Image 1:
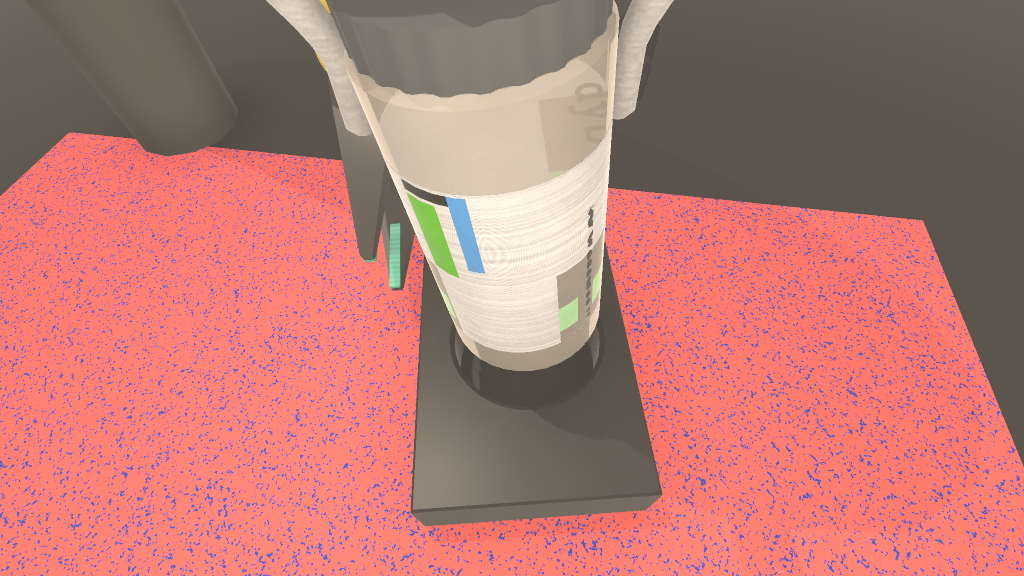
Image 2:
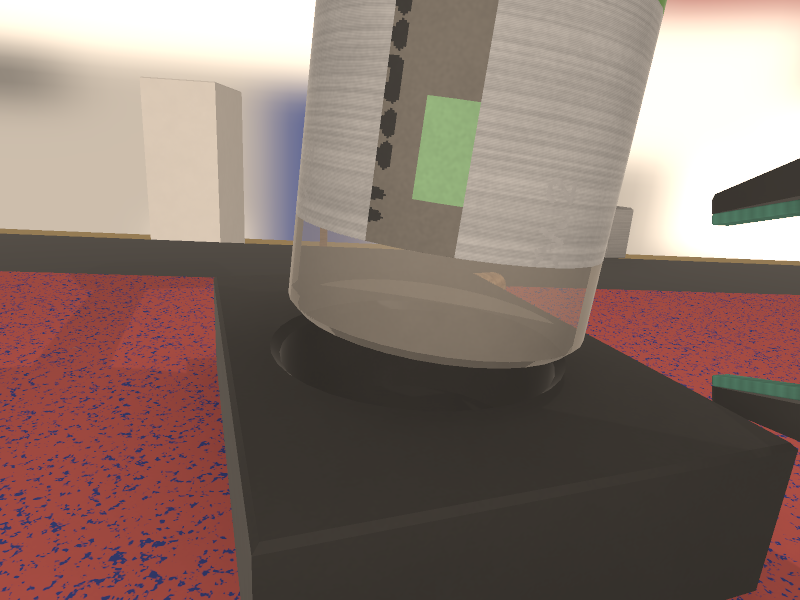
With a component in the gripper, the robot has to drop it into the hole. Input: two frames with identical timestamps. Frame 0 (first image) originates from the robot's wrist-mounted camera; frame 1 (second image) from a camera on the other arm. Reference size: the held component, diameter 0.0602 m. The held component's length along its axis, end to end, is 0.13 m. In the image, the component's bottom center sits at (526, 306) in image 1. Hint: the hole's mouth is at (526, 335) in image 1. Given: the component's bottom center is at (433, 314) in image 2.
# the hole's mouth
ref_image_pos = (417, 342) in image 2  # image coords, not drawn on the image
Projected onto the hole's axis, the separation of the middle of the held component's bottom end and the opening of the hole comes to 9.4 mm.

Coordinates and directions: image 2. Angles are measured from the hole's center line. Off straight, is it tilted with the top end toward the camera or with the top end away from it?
Top away

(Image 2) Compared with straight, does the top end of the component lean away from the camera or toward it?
away

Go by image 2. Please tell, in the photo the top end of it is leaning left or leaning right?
right

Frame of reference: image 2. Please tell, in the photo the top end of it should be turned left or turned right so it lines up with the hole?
left

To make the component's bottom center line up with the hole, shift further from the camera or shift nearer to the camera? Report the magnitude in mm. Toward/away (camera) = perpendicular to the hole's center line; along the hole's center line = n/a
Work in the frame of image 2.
Further, 7.8 mm

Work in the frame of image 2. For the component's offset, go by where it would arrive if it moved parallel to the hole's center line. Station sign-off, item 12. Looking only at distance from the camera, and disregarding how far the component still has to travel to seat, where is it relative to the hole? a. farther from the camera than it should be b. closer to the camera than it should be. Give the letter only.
b
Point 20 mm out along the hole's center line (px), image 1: (526, 310)
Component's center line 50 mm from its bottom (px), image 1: (512, 226)
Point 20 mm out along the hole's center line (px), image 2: (423, 256)
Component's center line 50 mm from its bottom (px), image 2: (476, 59)
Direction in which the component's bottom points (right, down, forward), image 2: [-0.14, 0.96, 0.26]
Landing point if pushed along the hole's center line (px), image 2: (430, 356)
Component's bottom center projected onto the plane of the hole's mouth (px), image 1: (526, 318)
